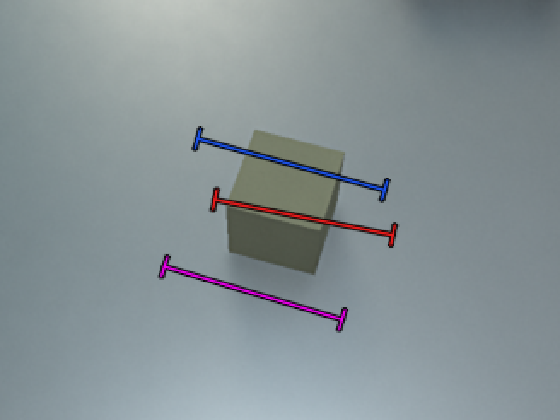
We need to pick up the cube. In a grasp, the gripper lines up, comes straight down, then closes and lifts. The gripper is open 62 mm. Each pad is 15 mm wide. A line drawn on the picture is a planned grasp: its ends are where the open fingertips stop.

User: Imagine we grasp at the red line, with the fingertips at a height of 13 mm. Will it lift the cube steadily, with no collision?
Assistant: Yes.
